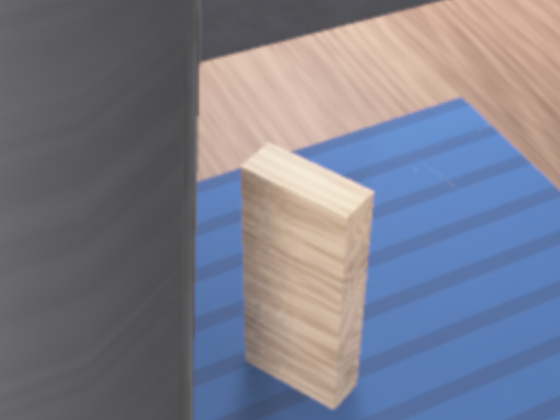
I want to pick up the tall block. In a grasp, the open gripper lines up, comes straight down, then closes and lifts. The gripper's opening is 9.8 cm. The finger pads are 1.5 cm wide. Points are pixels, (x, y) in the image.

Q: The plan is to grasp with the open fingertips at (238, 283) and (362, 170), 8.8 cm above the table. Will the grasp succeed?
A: Yes.
